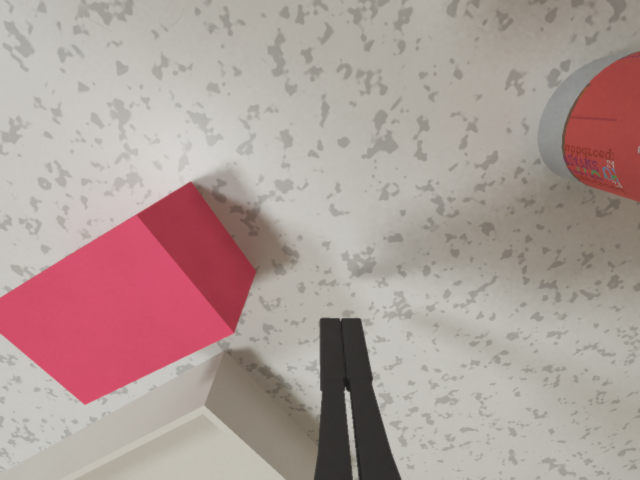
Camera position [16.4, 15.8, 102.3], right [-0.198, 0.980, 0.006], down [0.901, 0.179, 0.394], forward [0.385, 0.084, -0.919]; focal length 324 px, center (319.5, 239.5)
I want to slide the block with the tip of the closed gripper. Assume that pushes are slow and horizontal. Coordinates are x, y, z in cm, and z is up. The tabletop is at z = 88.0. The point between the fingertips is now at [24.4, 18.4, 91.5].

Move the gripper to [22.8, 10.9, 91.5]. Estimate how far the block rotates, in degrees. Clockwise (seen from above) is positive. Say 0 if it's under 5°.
-21

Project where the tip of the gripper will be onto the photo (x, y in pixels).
[152, 257]
